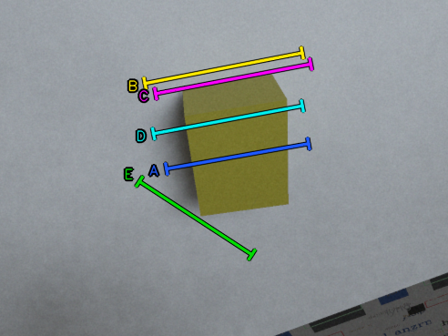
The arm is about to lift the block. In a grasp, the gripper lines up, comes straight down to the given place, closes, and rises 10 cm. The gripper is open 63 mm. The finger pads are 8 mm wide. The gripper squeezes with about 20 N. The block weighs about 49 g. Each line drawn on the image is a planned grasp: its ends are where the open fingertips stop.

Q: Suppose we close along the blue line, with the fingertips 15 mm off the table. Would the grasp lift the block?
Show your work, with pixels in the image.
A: Open fingertips: (166, 168) and (308, 143)
Way in: clear.
The fingers overlap it by 14 mm from their tips.
Width at the pads: 38 mm
Once gripped, the pads press on it head-on.
Weight: about 49 g
Center of mass: (235, 146), 5 mm horizontally from the middle of where it's gripped
The pads can hold that.
Answer: Yes
